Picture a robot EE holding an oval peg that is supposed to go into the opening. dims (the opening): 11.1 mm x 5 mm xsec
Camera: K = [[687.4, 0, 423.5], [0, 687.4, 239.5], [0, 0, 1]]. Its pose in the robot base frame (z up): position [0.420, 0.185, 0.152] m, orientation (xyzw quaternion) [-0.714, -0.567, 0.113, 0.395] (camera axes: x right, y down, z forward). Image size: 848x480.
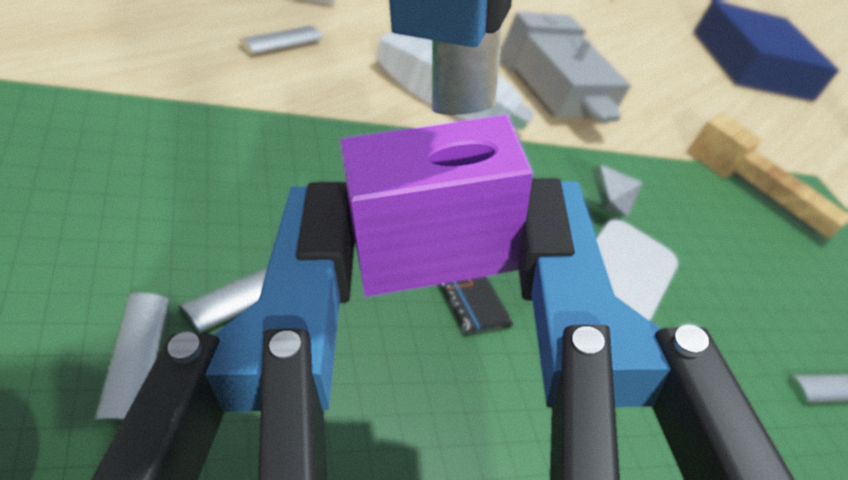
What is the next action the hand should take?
Tilt the oval peg's tail end 5 deg toward the viewer, pivoting on its tip. Then guide it straight in.
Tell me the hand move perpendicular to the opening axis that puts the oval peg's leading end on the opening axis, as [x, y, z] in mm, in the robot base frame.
[0.0, 0.1, 0.0]
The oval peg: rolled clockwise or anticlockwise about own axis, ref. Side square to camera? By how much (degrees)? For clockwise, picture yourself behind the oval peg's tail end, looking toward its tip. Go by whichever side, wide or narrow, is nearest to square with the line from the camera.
15 deg anticlockwise
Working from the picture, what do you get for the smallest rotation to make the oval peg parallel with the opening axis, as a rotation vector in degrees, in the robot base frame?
[2, 4, 1]
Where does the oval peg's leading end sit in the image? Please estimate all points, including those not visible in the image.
(464, 106)
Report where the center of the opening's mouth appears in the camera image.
(462, 153)
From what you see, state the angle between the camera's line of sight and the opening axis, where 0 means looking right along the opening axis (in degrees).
47
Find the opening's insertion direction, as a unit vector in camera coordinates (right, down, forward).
[0.01, 0.64, 0.77]
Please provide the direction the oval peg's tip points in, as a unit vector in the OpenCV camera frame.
[0.01, 0.70, 0.71]
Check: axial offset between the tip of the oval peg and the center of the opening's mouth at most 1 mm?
No
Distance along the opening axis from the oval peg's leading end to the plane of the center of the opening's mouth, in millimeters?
10 mm
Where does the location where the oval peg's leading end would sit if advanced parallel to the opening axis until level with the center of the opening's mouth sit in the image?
(462, 153)
